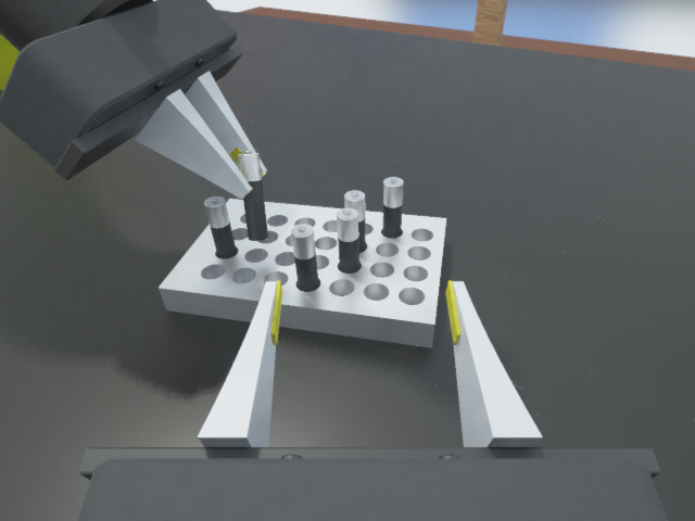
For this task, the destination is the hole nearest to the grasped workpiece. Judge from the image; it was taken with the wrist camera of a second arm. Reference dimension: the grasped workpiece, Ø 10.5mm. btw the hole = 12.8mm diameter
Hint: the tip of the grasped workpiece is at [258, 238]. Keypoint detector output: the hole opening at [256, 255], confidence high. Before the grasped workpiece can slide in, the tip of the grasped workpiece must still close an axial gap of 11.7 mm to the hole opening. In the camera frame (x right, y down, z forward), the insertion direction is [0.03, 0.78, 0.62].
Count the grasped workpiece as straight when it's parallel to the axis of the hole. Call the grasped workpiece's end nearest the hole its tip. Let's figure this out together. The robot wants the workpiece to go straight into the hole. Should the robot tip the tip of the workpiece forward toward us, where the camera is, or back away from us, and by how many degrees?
Back away from us, 21 degrees.
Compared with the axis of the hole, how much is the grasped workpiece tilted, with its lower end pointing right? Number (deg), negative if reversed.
-4
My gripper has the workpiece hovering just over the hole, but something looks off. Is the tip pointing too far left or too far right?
Too far left.
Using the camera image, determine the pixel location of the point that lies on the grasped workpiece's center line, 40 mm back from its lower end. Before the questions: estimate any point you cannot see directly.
[249, 161]
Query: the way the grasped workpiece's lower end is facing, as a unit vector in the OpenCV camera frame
[0.06, 0.96, 0.29]
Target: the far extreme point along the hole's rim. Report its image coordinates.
[255, 248]
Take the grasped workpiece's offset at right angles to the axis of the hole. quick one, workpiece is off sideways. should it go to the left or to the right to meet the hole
to the left
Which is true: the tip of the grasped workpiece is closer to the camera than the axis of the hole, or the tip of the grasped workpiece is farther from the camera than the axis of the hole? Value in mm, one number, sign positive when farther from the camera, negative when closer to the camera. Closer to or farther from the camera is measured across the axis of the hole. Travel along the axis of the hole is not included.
-1.8
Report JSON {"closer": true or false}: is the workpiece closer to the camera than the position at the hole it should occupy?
{"closer": true}
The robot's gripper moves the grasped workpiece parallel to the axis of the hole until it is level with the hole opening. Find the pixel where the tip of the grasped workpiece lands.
[261, 256]
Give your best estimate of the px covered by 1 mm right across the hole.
1.9
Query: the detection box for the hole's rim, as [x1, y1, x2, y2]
[244, 248, 268, 262]
